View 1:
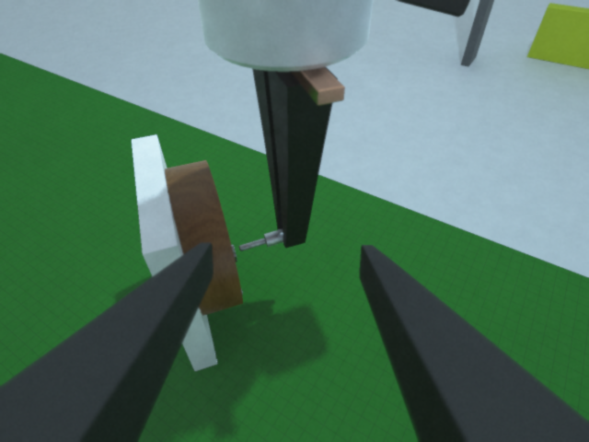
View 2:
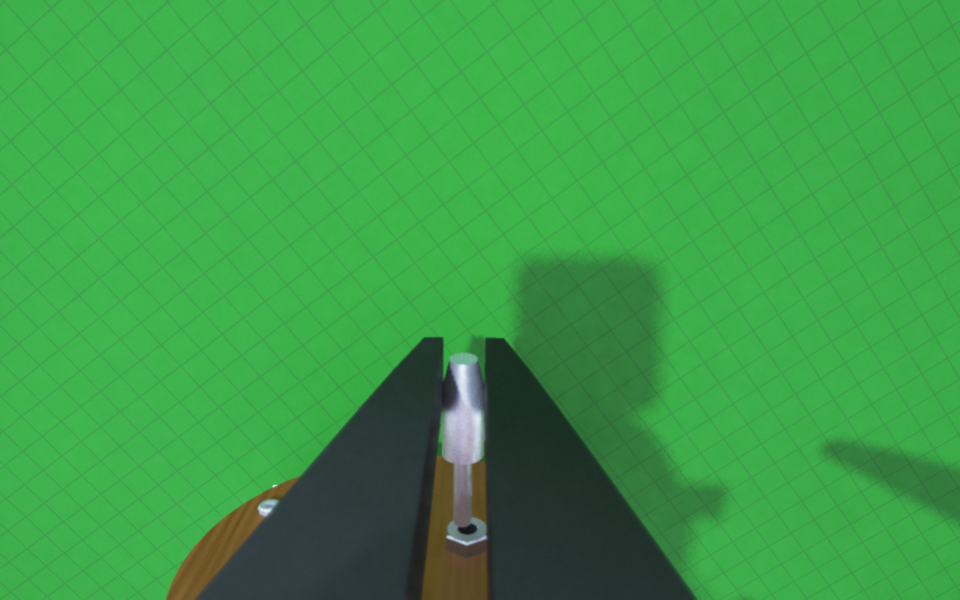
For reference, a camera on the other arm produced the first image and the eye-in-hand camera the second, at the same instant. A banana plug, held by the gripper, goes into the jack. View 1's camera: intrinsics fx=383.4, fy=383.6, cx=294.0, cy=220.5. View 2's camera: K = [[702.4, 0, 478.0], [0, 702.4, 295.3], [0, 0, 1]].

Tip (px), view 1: (239, 248)
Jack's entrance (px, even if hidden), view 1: (235, 254)
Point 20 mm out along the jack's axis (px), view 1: (264, 246)
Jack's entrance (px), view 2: (467, 528)
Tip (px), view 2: (462, 523)
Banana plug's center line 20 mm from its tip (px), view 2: (462, 444)
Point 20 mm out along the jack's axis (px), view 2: (468, 449)
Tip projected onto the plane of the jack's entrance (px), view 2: (462, 536)
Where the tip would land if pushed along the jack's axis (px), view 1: (234, 250)
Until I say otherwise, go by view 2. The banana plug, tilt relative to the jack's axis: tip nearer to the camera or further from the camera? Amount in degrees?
3.3 degrees further
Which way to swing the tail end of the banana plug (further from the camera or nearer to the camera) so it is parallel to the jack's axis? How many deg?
3.3 degrees further
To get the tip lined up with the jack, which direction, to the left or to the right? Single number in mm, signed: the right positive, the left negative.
1.2
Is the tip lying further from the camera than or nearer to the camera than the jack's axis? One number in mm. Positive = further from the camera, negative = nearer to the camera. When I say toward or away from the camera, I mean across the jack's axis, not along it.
-2.7
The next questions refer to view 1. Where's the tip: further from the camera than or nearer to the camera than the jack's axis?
Nearer
